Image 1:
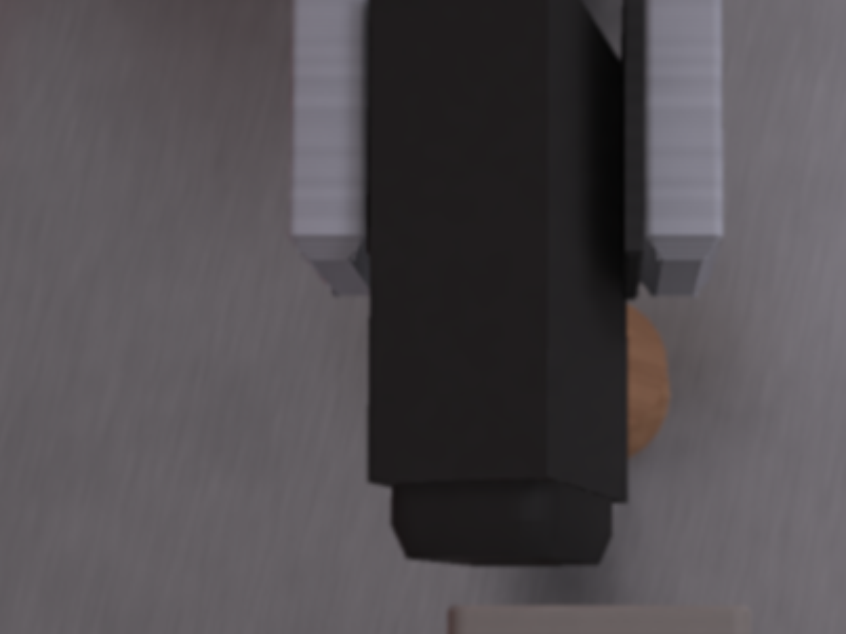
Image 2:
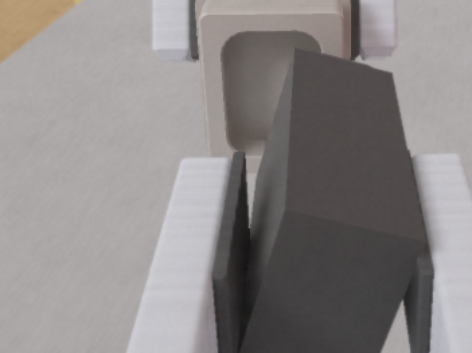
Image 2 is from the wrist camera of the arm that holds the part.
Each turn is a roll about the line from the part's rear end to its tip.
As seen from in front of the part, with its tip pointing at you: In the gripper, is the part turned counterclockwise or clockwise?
Counterclockwise

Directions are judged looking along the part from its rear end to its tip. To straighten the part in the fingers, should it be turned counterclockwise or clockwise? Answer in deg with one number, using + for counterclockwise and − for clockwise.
+16.5
